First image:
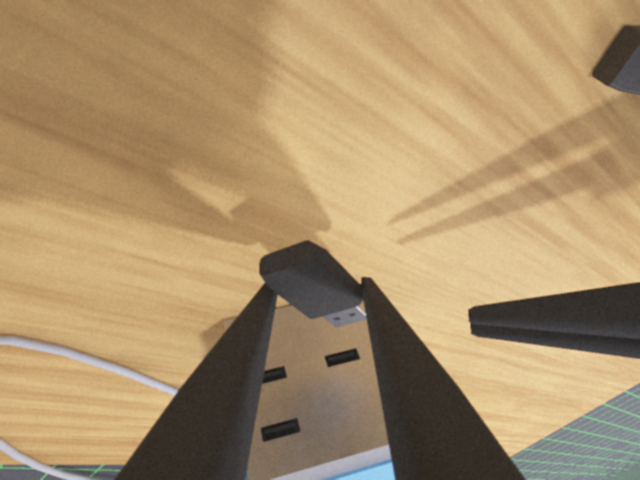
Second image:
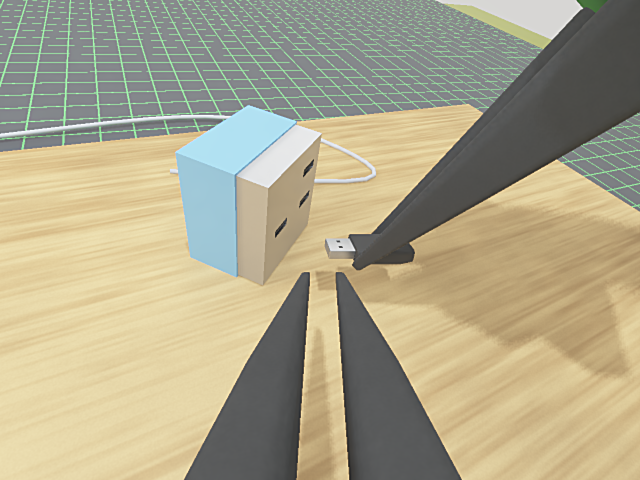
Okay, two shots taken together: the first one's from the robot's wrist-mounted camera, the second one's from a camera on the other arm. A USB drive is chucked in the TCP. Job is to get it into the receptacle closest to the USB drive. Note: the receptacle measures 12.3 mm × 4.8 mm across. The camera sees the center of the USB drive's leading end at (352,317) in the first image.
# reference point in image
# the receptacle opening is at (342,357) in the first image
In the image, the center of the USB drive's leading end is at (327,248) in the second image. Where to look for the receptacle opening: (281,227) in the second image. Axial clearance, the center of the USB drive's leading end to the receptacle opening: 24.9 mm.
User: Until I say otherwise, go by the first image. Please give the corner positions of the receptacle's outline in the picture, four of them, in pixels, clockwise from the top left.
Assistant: (323,355), (356,347), (360,359), (327,367)

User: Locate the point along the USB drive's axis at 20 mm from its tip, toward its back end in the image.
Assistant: (322,290)

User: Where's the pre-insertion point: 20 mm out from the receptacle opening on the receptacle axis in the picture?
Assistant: (344,326)

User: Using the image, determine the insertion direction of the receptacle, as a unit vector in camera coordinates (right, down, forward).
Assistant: [-0.01, 0.70, 0.72]

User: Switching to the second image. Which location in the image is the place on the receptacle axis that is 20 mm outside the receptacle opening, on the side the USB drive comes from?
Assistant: (319,242)

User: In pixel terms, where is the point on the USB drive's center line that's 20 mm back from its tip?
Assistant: (368,248)

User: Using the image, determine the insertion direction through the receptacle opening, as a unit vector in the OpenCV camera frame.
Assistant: [-0.91, -0.36, 0.19]

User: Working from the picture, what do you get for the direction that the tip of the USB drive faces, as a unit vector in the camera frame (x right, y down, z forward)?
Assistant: [-0.98, -0.01, -0.20]

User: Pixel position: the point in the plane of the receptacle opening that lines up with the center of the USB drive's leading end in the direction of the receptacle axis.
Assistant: (279,229)

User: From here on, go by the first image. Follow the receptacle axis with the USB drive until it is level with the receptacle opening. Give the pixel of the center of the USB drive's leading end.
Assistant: (348,357)

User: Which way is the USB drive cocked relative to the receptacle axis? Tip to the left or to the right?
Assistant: right

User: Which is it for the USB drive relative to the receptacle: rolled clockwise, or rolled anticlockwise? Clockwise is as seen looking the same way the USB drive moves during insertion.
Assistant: clockwise

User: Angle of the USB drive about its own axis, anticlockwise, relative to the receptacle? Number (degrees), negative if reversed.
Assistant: -16

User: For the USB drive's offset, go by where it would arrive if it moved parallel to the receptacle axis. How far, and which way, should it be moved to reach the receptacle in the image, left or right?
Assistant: 2.0 mm left

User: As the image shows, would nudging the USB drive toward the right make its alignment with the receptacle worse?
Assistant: Yes

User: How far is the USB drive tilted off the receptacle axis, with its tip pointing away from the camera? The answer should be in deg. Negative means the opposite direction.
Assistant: 13

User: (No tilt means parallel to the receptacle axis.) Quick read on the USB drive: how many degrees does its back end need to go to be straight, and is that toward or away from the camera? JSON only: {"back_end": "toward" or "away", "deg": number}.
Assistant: {"back_end": "away", "deg": 13}

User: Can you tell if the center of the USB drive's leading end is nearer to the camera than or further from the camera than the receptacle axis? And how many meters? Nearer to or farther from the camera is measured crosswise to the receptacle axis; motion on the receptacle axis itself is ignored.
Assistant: further, 0.0004 m

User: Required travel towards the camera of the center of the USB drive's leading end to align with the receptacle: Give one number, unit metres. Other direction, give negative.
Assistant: 0.0004

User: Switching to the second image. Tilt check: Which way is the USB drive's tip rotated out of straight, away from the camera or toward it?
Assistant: The tip is rotated 23° toward the camera.

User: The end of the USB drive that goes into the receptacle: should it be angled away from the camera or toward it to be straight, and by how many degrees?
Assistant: Away from the camera, 23°

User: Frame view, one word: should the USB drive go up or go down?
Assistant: up

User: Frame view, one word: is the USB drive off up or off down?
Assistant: down

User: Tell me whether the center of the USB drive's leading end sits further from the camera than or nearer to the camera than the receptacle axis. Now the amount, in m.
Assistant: nearer, 0.0017 m
